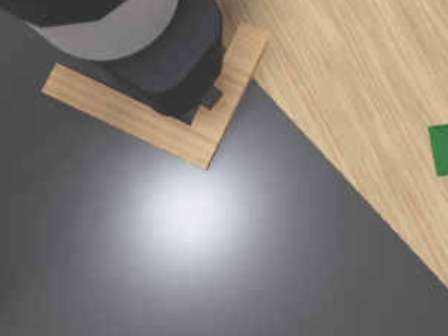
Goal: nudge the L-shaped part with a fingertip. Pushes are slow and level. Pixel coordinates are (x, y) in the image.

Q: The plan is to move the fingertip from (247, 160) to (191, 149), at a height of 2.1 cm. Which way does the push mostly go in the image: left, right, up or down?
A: left

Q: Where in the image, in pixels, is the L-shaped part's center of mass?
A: (172, 104)

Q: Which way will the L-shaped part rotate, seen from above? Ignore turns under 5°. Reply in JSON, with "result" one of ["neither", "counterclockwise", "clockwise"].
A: {"result": "clockwise"}
